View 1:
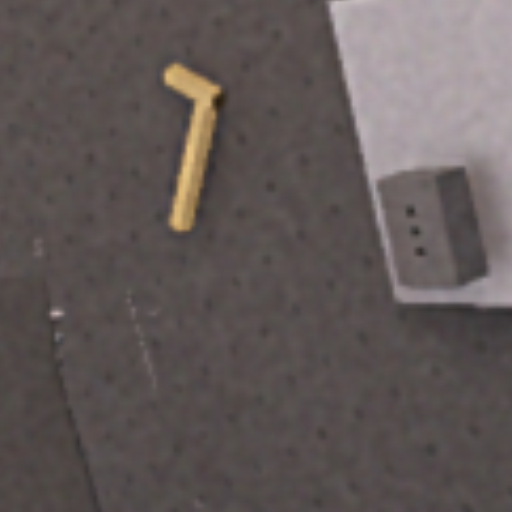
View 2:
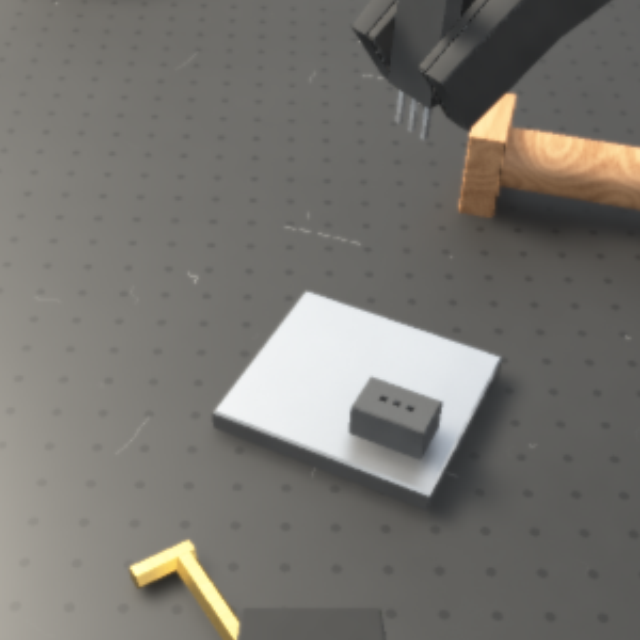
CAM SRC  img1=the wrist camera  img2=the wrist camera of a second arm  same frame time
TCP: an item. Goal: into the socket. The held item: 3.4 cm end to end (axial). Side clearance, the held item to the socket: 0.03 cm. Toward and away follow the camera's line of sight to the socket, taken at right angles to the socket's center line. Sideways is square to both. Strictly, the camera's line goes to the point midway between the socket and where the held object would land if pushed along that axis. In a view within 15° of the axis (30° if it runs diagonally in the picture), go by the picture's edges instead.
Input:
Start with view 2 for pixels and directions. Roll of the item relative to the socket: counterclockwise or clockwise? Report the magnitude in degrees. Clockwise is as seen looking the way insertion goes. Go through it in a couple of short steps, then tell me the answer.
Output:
Across its tip, its midline runs from (397, 120) to (425, 139)
Matched to the socket, that would run from (392, 124) to (430, 136)
So it's rolled about 23° clockwise
Answer: clockwise, 23°

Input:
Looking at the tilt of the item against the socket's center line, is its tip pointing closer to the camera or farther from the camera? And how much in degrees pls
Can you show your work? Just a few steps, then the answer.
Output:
Tip at (411, 130)
20 mm back along its center line: (424, 40)
If it were straight, that would be at (421, 37)
The difference has a component of 1.9 px closer to the camera
At about 2.6 px/mm, that's 1.9 / 2.6 = 0.7 mm
Its tail end leans asin(0.7 / 20) = 2° that way, so its tip points farther from the camera
Answer: farther, 2°

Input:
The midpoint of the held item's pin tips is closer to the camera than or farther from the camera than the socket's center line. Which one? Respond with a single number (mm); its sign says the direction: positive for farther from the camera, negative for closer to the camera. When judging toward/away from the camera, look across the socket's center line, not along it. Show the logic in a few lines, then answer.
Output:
View 2: tip at (411, 130), socket at (397, 403)
View 1: tip at (60, 338), socket at (415, 232)
Let g be the gap along the axis, d the offset away from view 2's camera, and s the offset to the right in view 2
s ≈ -4.0 mm
In view 2 it looks 53.8 mm out along the axis: 0.7 g + 0.71 d + 0.01 s = 53.8
In view 1 it looks 48.9 mm out along the axis: 0.61 g - 0.79 d - 0.03 s = 48.9
Solving: g = 78.3 mm, d = -1.3 mm
Answer: -1.3

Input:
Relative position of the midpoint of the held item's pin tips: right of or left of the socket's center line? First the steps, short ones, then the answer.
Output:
Tip at (411, 130), socket at (397, 403)
Gap along the axis ≈ 78.0 mm
Pushed straight in, it lands at (380, 406)
Its miss has a component of 16.5 px left
Scale that way ≈ 4.13 px/mm
Offset = 16.5 / 4.13 = 4.0 mm
Answer: left
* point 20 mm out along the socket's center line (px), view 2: (404, 343)
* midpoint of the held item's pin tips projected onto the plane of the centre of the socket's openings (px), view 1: (397, 214)
